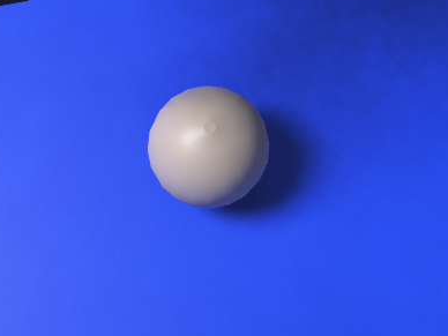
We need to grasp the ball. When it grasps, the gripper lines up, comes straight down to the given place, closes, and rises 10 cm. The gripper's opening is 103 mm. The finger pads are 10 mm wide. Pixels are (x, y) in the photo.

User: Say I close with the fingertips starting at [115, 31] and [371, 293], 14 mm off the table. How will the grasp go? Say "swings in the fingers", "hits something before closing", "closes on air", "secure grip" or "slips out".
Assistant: secure grip
